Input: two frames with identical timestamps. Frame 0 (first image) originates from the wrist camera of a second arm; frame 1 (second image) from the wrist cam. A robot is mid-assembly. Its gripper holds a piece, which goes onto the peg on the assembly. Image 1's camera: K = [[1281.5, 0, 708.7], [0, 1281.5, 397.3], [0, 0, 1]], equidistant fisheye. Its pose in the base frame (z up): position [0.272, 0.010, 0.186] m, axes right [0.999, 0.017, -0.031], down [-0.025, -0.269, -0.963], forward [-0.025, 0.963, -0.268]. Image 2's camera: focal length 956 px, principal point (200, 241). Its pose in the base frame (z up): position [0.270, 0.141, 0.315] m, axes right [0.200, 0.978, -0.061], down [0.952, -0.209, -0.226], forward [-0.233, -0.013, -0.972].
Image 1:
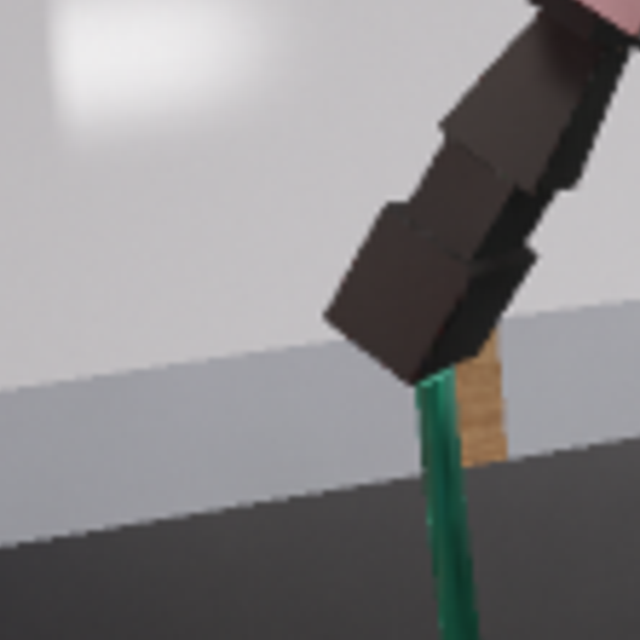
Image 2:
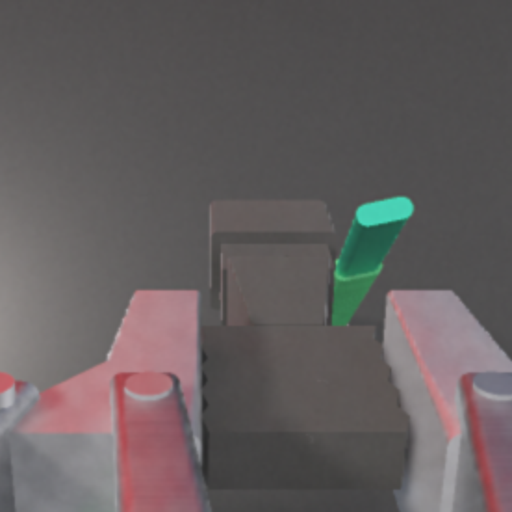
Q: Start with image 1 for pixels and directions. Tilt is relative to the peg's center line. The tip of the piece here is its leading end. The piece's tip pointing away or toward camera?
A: away
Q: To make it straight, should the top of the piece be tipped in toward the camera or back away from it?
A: It should be tipped 14 degrees back away from the camera.
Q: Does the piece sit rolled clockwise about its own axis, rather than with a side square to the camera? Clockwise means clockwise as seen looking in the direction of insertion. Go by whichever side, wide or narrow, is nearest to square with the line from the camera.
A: Yes
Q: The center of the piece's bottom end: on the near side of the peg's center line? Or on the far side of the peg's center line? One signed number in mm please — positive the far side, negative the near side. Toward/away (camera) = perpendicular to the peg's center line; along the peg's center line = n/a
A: -22
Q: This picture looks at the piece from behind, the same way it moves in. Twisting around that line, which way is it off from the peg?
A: Clockwise.
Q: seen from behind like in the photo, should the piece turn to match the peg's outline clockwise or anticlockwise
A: anticlockwise
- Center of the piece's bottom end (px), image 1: (402, 338)
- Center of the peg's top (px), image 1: (434, 372)
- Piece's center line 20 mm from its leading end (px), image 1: (487, 193)
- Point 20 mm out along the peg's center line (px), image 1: (422, 224)
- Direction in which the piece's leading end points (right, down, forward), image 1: [-0.54, 0.79, 0.30]
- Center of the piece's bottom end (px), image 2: (266, 236)
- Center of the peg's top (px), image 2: (384, 211)
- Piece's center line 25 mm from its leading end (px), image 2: (277, 298)
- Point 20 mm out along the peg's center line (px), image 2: (400, 179)
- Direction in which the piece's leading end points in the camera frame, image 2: [0.00, -0.37, 0.93]
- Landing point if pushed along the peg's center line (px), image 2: (266, 249)
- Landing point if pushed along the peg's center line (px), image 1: (410, 420)
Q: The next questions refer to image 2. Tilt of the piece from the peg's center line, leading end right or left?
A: Left
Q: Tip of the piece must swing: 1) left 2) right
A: 2
